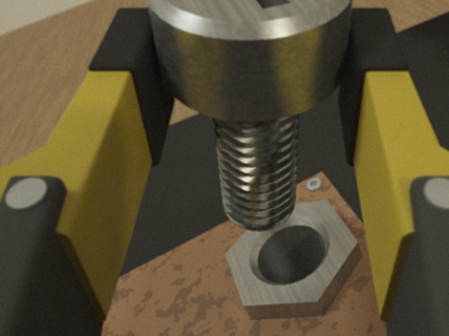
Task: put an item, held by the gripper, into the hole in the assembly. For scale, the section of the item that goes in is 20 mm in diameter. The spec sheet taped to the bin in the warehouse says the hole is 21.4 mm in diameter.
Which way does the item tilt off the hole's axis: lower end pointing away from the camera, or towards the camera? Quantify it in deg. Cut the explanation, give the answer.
15 degrees away

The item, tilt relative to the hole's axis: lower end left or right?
left

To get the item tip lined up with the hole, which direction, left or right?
right

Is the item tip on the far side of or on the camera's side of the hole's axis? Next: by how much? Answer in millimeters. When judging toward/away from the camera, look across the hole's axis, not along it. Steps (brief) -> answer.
Lower end at [259, 201], hole at [288, 248]
Gap along the axis ≈ 25.2 mm
Pushed straight in, it lands at [288, 264]
Its miss has a component of 13.6 px towards the camera
Scale that way ≈ 2.59 px/mm
Offset = 13.6 / 2.59 = 5.3 mm
So: 5.3 mm to the camera's side

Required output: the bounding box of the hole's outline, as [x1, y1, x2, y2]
[255, 220, 323, 279]

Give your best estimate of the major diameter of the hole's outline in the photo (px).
72

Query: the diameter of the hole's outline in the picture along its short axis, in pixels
53

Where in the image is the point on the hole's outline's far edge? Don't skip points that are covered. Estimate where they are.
[278, 225]

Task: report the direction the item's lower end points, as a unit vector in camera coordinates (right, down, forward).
[0.00, 0.79, 0.61]

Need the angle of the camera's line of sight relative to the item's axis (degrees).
37

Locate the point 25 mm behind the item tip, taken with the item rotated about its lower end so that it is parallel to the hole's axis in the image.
[226, 127]

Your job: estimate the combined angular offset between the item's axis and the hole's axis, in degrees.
20
